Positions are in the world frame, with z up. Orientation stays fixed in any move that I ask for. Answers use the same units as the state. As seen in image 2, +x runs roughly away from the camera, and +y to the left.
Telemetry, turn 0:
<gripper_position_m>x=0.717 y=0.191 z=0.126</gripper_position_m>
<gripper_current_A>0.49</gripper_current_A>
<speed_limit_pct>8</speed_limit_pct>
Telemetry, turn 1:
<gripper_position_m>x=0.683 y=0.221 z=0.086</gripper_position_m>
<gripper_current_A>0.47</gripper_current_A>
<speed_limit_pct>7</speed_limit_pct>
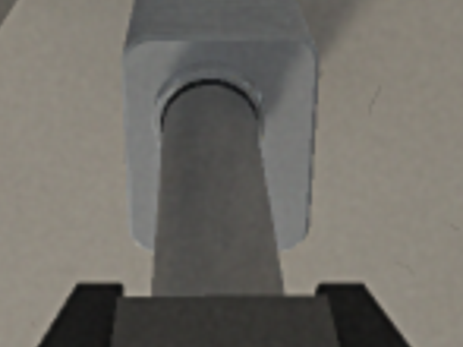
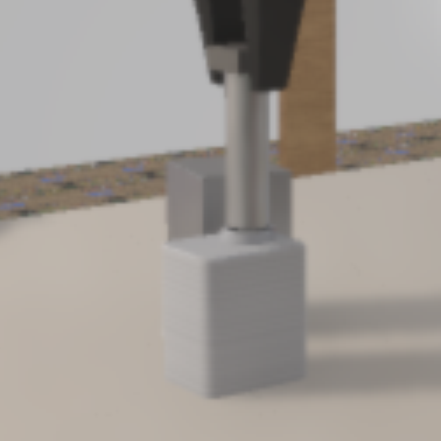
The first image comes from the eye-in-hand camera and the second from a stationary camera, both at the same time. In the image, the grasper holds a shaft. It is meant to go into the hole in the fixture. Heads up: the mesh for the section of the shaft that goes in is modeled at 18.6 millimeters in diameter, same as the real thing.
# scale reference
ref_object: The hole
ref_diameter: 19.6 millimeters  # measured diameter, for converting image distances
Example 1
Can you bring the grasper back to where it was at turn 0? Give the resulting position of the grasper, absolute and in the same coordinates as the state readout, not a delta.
x=0.717 y=0.191 z=0.126
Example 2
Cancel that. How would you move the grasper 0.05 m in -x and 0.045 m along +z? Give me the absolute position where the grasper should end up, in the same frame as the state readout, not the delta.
x=0.633 y=0.221 z=0.131
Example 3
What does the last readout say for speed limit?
7%
